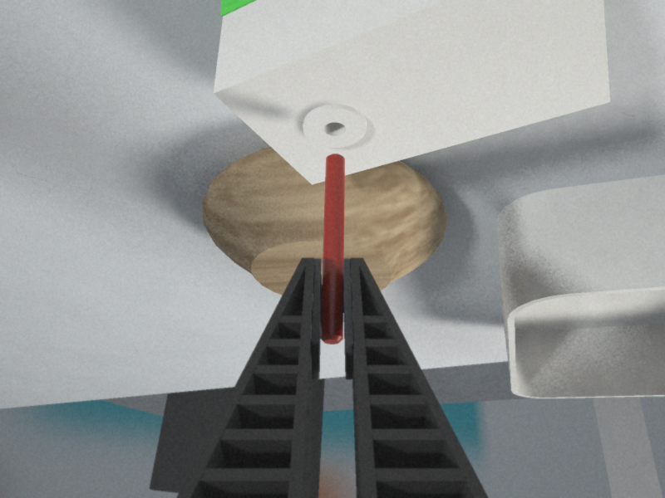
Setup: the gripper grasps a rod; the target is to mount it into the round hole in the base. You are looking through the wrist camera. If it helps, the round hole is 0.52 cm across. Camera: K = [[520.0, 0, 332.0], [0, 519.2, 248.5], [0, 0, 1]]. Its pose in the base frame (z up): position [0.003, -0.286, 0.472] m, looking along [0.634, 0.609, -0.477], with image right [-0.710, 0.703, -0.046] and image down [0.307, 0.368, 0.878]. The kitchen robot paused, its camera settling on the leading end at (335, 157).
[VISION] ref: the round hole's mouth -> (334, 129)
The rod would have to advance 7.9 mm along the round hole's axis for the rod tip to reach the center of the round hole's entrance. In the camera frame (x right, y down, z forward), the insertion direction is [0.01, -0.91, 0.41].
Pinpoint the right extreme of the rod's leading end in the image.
(341, 157)
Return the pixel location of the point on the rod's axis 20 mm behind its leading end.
(333, 233)
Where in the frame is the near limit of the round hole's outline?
(334, 122)
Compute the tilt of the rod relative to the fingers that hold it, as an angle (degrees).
26°
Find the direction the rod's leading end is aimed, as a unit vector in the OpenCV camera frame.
[0.02, -0.89, 0.46]
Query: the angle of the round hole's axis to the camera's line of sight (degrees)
53°
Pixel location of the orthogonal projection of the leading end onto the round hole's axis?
(334, 157)
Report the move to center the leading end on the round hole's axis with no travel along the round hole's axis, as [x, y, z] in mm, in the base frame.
[0.1, -0.1, 0.0]
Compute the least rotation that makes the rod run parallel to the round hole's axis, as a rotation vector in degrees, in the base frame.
[-3, 2, 0]
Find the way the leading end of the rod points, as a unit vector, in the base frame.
[0.01, -0.03, -1.00]
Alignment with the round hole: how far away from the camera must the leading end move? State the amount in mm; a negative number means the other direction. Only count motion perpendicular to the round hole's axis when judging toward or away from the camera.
0
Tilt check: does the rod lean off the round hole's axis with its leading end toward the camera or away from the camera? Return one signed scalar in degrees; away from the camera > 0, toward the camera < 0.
4
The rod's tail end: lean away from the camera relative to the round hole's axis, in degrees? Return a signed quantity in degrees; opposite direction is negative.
-4
